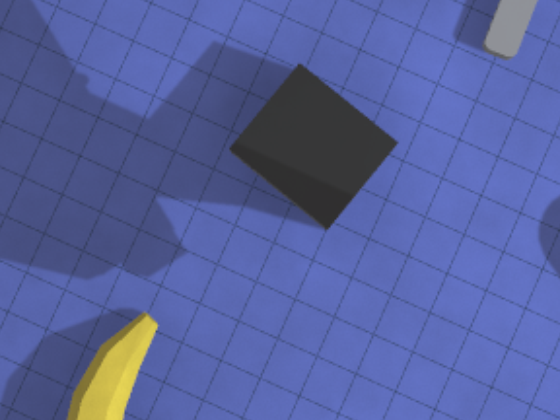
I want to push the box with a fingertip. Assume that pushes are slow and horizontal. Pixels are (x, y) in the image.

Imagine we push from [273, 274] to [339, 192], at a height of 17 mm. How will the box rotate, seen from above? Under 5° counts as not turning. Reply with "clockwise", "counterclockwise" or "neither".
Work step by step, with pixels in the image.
In the image, it goes mostly up.
The center of mass is at [313, 148].
The push's line passes right of the center of mass.
Pushing up, right of the center of mass, turns it counterclockwise.
Answer: counterclockwise
